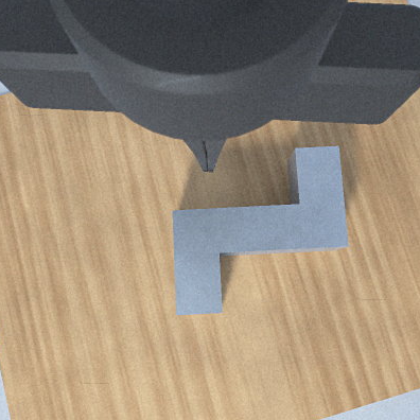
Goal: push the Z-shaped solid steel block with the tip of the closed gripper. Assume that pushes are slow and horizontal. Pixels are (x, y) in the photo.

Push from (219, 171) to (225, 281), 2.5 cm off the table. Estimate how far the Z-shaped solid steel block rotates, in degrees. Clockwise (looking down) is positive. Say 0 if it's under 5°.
-39
